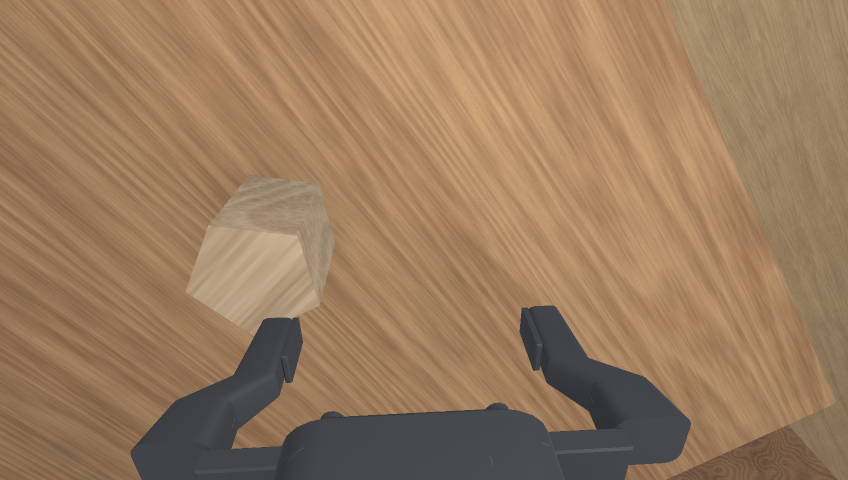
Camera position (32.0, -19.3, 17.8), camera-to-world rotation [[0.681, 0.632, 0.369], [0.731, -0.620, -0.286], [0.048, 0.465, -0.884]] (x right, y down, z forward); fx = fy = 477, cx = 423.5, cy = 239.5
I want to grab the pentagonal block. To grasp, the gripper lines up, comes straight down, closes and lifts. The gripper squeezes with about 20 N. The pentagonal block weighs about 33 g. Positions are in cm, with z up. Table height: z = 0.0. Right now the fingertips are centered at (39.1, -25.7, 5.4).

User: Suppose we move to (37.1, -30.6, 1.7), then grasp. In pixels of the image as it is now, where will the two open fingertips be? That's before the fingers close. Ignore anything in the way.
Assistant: (197, 311) and (374, 304)

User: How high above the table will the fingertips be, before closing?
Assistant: 1.7 cm

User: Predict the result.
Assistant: The fingers miss it, and close on air.

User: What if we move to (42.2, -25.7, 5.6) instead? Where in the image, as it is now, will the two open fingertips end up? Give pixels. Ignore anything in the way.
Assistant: (370, 384) and (576, 374)

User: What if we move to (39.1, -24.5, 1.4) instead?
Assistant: (340, 247) and (522, 240)
